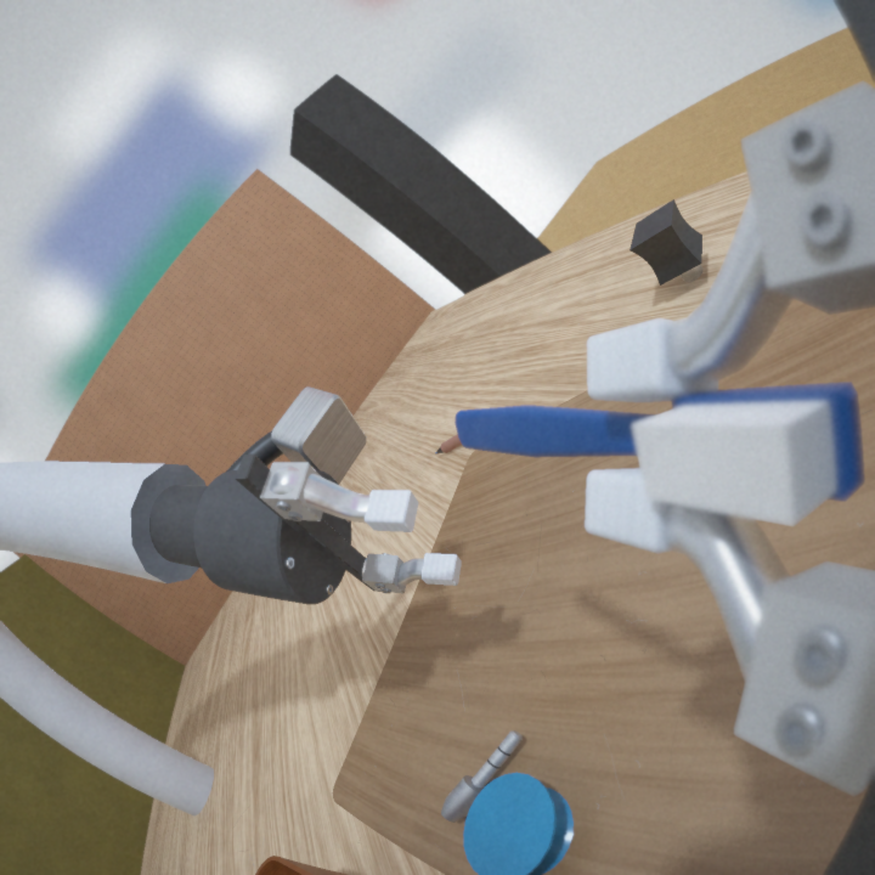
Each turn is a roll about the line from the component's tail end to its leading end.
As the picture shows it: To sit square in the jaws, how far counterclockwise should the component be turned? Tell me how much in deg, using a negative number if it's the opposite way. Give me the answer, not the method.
-16
